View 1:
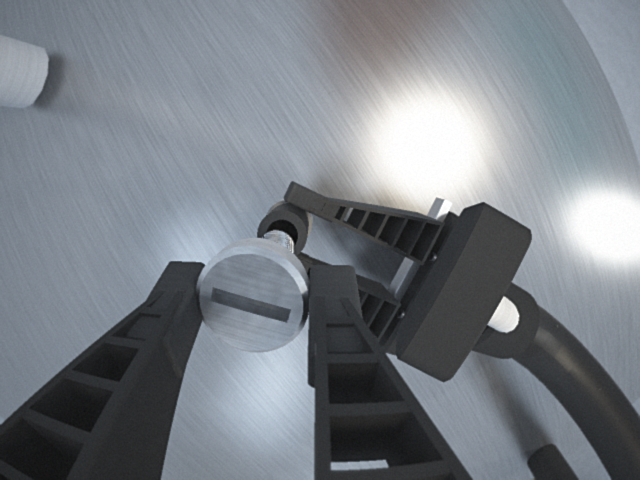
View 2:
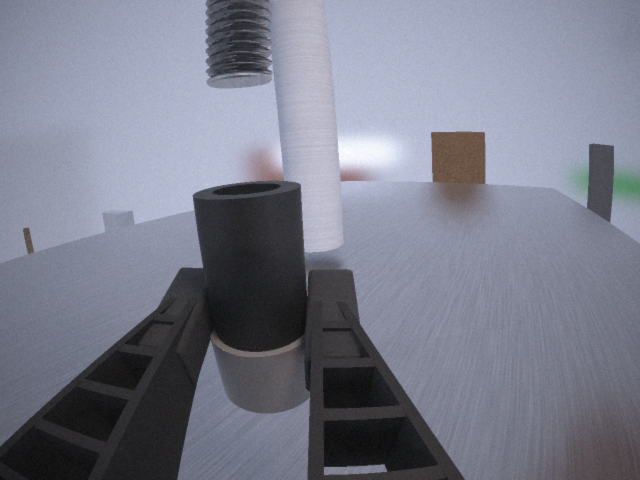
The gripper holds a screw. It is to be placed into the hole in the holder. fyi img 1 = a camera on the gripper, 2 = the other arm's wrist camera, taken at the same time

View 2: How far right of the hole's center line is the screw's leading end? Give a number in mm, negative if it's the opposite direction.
-0.1
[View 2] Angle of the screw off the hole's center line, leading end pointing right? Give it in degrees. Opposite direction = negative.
0
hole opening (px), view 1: [281, 235]
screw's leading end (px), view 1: [276, 247]
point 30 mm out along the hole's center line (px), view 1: [271, 255]
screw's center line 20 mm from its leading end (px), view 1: [268, 264]
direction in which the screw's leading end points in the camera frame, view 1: [-0.02, -0.21, 0.98]
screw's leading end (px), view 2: [239, 83]
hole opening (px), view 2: [246, 188]
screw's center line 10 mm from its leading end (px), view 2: [238, 30]
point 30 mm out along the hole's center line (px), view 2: [238, 27]
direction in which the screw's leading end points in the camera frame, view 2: [0.03, 0.95, 0.32]
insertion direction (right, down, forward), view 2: [0.04, 0.95, 0.31]
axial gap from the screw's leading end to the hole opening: 19.1 mm
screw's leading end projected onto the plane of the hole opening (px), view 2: [246, 188]
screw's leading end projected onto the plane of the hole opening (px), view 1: [282, 235]
